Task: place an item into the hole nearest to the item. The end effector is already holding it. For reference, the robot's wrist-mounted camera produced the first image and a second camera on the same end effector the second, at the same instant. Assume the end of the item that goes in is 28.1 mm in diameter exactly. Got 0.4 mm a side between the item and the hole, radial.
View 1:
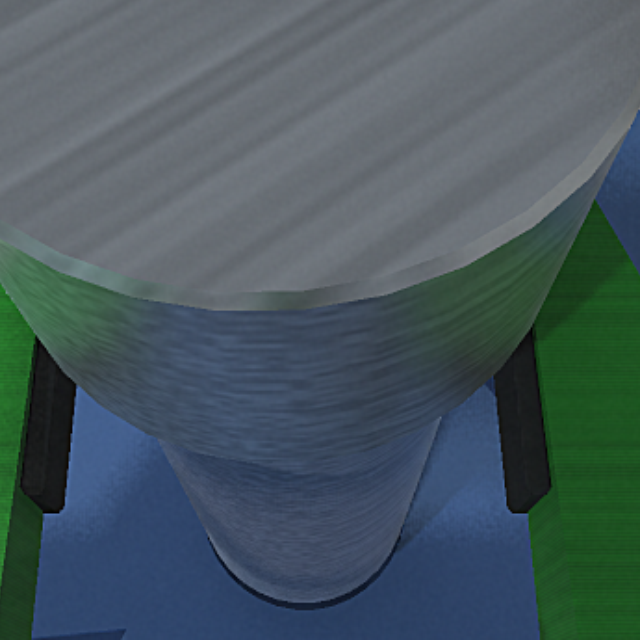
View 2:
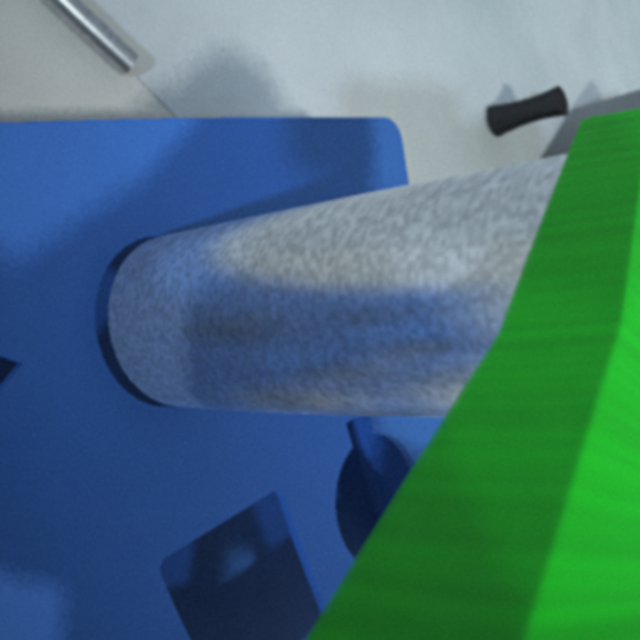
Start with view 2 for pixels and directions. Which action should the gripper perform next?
It's lined up and straight, so guide it straight in.

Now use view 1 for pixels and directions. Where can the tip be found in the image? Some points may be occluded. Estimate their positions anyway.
[303, 493]

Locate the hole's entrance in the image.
[303, 497]

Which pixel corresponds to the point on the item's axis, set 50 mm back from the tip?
[296, 389]

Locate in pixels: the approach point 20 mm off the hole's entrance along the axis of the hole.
[306, 464]

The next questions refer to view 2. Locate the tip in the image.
[171, 321]

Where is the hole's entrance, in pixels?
[164, 321]

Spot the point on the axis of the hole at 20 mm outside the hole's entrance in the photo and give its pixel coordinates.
[234, 318]

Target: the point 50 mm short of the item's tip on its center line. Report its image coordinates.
[390, 303]

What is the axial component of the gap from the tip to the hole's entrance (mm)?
2.6 mm

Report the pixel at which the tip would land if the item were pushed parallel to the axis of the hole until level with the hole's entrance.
[163, 321]

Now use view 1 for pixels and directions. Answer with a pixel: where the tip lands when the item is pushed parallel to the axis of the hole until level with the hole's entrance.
[303, 497]
